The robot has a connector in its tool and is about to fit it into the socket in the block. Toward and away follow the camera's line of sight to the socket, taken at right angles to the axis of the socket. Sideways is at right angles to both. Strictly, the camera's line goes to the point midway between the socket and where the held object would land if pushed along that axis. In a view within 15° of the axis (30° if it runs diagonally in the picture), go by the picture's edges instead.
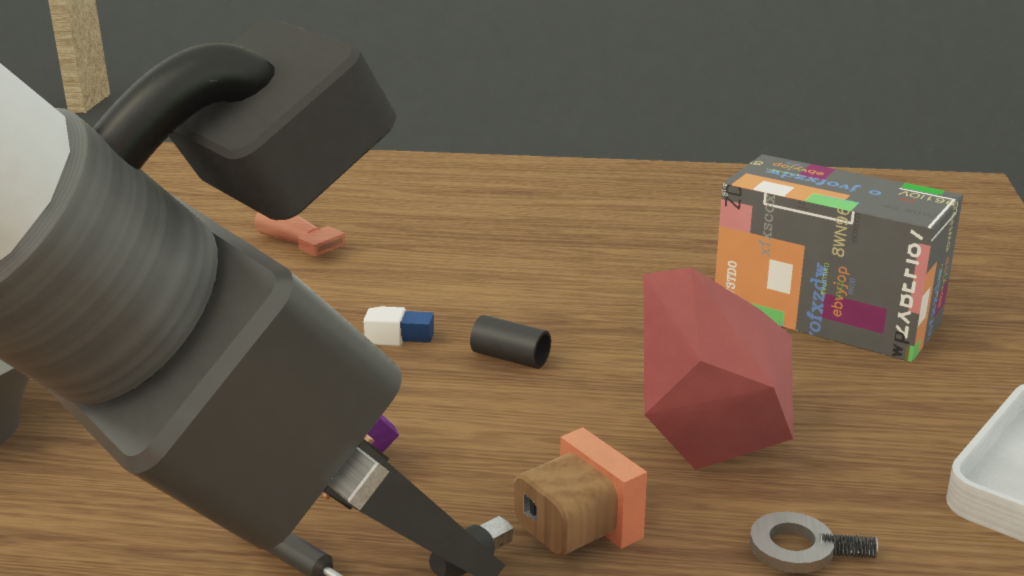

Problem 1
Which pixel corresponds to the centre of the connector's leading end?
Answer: (505, 529)
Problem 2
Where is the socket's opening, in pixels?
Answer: (530, 508)
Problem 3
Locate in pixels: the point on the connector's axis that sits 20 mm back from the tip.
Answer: (465, 550)
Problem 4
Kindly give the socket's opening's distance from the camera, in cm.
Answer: 44.9 cm
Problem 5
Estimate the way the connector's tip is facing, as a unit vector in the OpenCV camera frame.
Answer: [0.69, -0.23, 0.69]
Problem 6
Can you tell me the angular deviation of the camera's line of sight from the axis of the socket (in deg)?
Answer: 61 deg
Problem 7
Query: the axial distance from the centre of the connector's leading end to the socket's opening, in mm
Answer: 10.9 mm
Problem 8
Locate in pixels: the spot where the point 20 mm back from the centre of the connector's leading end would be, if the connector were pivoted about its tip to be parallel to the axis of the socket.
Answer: (459, 551)
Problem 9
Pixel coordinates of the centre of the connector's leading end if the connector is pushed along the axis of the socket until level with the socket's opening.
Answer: (530, 518)
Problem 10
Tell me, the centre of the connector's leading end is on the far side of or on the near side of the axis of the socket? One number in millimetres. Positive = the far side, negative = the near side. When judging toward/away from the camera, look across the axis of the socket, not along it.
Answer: 3.1
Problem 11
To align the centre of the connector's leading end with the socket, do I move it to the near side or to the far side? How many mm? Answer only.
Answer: near side, 3.1 mm
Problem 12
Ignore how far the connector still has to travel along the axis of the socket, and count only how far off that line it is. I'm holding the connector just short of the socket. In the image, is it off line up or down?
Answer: down
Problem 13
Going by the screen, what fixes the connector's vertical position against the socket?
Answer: Bring it higher
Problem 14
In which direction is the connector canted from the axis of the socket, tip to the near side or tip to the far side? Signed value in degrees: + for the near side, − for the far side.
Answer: -12
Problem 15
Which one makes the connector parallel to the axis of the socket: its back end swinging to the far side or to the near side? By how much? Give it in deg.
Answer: far side, 12 deg
